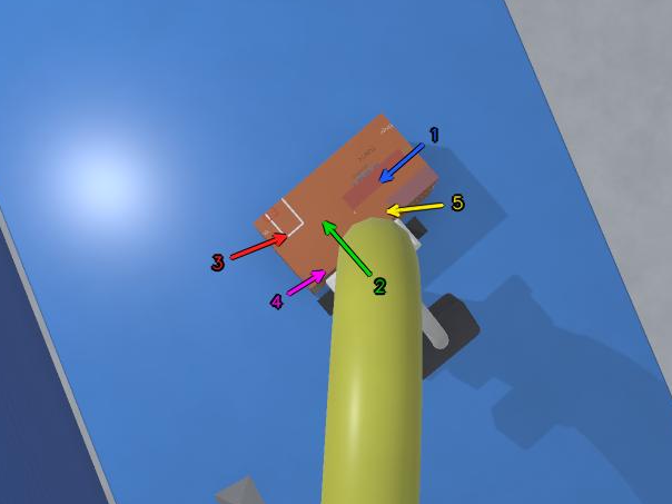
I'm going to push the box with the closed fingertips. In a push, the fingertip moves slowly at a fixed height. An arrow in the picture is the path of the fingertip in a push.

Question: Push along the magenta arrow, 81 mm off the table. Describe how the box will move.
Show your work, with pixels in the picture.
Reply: The push goes from (289, 293) to (322, 272).
In the picture, it goes mostly right.
The center of mass is at (346, 208). Projected to the push's height, it's at (346, 202).
The push's line passes below the center of mass.
Pushing right, below the center of mass, turns it counterclockwise.
Answer: It slides, and turns counterclockwise by about 10° (seen from above).
